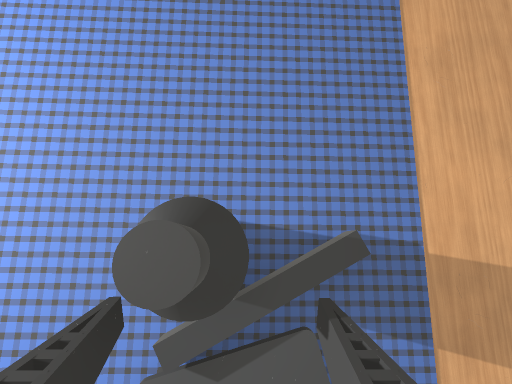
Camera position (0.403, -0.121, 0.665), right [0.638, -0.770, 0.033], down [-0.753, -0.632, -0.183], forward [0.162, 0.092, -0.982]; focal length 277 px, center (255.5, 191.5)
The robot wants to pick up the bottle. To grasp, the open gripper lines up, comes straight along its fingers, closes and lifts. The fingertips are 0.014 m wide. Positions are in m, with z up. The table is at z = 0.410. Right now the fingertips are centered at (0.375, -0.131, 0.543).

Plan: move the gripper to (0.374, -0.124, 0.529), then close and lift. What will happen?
It slips out of the fingers as they lift.

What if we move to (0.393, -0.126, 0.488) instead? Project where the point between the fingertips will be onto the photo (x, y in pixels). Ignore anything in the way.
(241, 261)

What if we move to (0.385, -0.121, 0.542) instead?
(217, 276)

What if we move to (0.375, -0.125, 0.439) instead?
(226, 275)

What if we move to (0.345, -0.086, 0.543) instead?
(90, 298)

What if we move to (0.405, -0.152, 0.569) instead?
(322, 299)

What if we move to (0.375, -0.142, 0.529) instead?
(242, 321)

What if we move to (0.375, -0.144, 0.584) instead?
(243, 383)
